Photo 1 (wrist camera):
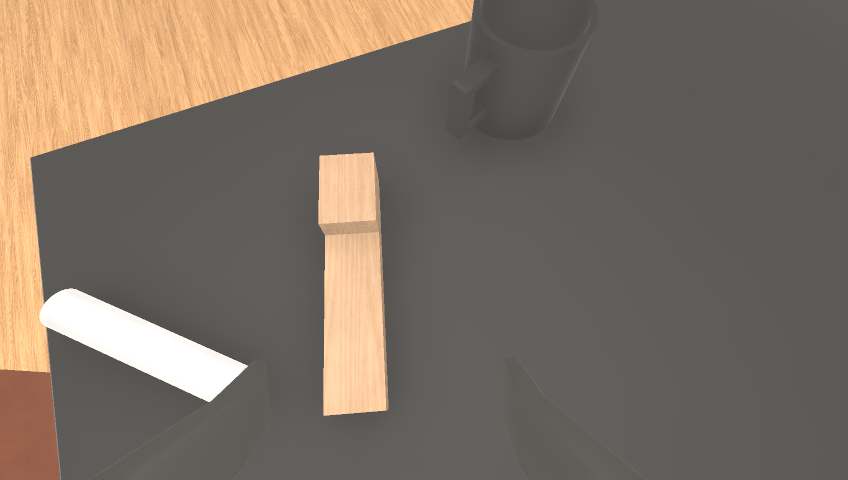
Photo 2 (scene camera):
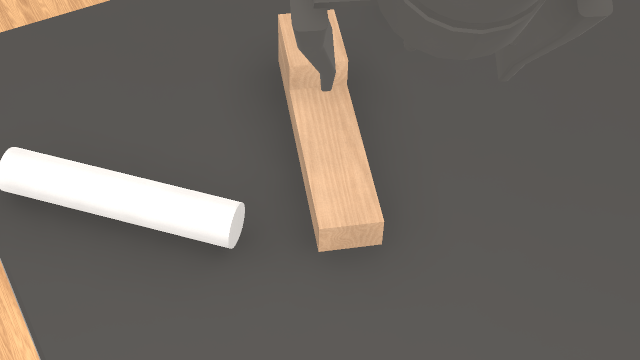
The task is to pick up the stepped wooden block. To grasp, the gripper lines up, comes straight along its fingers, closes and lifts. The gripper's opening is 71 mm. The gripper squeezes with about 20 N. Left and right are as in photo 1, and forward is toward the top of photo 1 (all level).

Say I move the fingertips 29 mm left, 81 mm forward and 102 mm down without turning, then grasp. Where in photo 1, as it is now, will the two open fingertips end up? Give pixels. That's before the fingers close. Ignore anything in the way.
[296, 252] and [414, 251]

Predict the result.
It's held firmly, and lifts cleanly.
